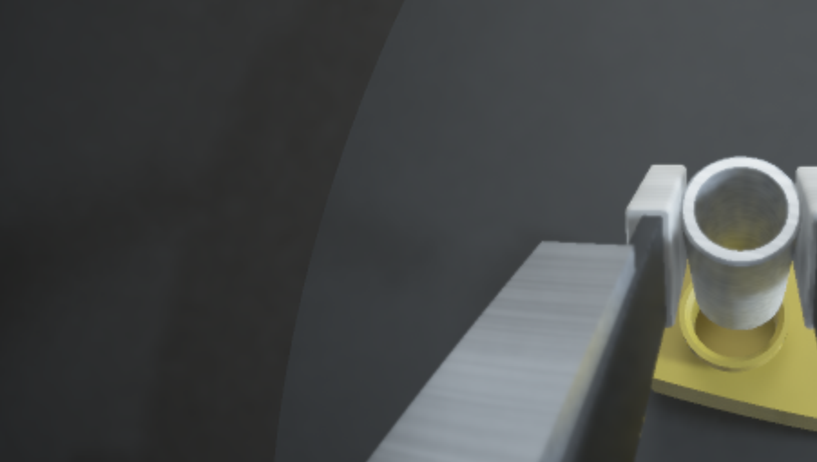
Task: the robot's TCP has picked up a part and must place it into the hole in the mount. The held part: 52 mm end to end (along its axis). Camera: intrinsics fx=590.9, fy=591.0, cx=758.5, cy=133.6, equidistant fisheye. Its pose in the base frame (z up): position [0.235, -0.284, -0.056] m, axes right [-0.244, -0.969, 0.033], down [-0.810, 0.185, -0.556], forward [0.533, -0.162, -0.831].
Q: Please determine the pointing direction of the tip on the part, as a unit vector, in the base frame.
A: [0.00, 0.01, -1.00]
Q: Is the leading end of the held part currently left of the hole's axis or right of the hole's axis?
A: Right
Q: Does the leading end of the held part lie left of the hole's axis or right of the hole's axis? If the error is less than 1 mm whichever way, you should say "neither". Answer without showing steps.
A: Right
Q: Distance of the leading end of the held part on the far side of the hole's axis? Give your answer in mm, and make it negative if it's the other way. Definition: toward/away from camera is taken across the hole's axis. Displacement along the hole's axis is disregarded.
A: 1
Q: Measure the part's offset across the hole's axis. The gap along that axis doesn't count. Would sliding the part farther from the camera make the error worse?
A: Yes
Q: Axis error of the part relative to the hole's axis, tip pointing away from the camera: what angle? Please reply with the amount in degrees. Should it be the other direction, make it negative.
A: 0
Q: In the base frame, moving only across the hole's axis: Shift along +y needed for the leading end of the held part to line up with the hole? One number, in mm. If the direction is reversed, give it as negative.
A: 2
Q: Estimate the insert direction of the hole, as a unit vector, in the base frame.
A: [0.00, 0.00, -1.00]
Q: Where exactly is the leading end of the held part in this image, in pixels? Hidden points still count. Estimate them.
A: (739, 286)
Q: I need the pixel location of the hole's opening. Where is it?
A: (734, 313)
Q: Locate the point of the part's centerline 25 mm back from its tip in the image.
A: (739, 254)
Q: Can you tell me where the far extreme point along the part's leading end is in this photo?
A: (739, 245)
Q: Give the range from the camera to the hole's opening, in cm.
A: 19.9 cm
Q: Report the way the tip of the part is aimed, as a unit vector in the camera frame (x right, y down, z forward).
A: [-0.04, 0.56, 0.83]
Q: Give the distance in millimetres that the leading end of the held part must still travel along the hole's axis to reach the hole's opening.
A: 25 mm
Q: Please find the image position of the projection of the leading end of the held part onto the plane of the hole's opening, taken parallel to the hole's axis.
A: (739, 310)
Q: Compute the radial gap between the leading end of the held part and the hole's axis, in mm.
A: 2
